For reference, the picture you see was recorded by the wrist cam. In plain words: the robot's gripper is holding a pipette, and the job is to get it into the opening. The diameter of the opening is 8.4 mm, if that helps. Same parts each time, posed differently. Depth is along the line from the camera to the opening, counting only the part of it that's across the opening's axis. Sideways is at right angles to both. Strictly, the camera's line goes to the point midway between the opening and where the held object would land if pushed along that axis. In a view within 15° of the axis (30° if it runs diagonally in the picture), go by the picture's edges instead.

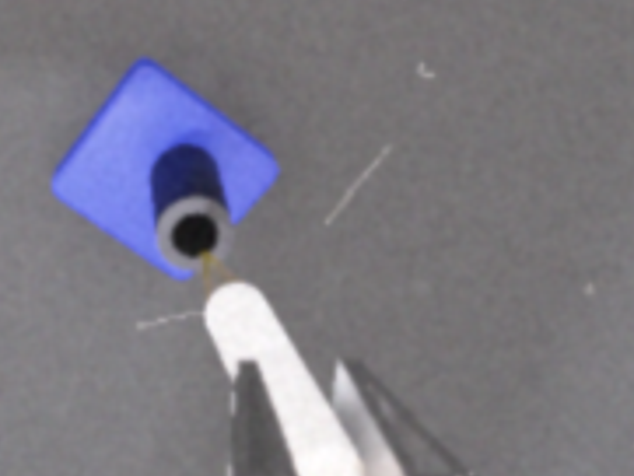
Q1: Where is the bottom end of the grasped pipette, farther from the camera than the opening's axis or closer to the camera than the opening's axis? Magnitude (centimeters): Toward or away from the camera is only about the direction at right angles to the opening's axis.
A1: 0.13 cm closer

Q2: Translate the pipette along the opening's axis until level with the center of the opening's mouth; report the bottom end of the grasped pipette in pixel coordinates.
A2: [200, 227]

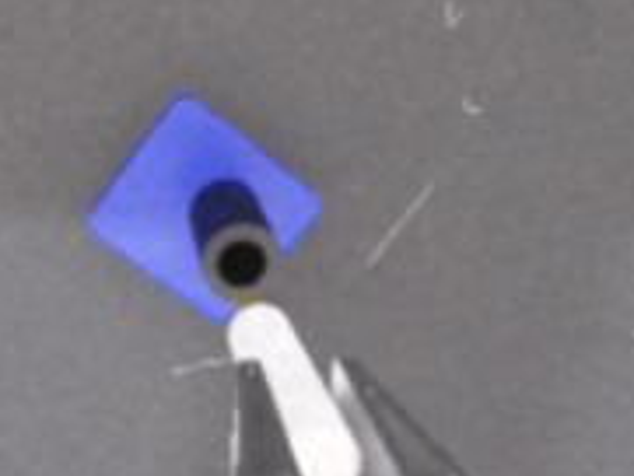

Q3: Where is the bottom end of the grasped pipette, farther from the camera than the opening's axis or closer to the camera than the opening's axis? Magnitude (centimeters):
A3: 0.36 cm farther

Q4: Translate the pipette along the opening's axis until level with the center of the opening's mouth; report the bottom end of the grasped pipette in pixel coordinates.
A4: [238, 287]

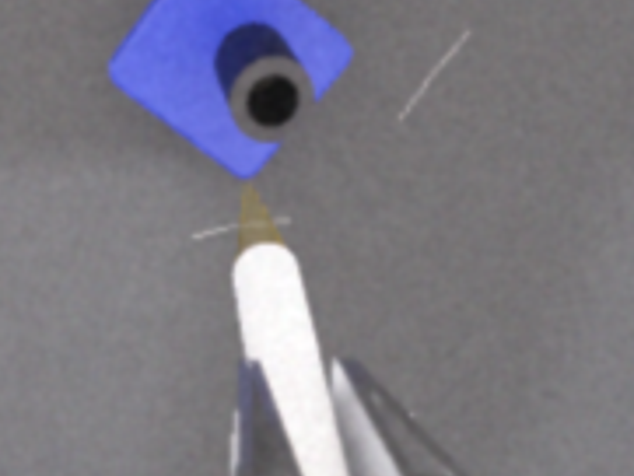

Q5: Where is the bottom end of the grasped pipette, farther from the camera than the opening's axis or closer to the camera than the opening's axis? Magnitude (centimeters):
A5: 0.70 cm farther

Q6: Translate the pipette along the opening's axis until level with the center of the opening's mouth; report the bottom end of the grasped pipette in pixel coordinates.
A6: [239, 164]
